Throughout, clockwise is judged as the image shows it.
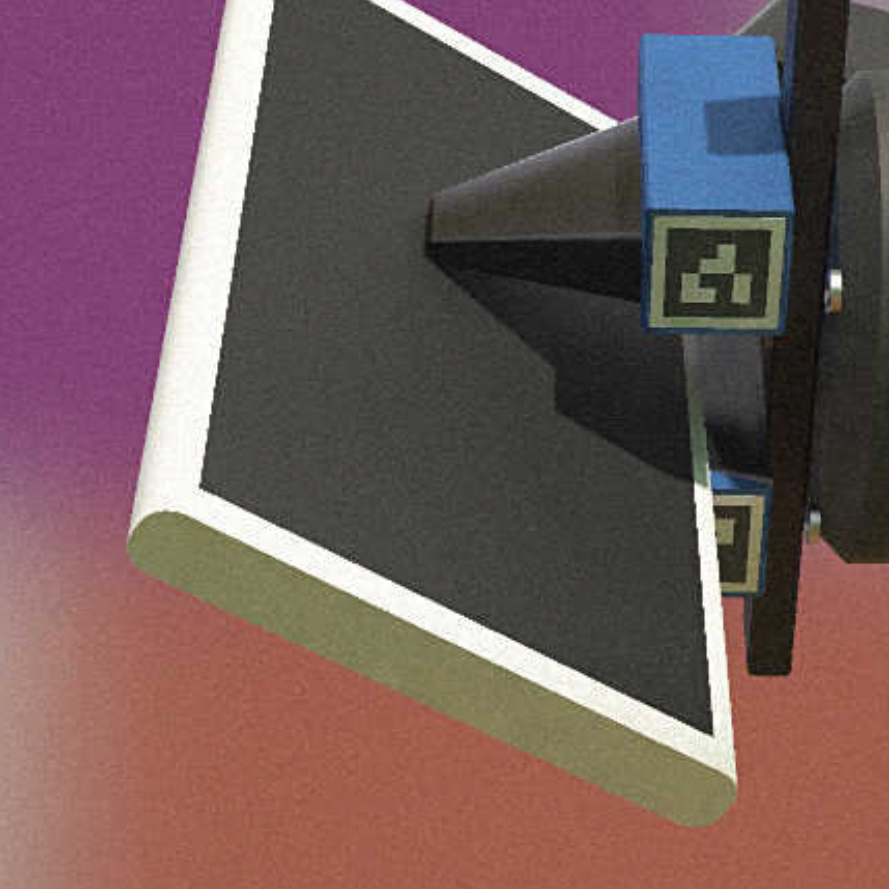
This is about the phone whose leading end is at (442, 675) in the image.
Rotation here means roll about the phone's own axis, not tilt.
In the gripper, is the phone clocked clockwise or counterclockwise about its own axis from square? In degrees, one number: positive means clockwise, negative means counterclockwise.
+32
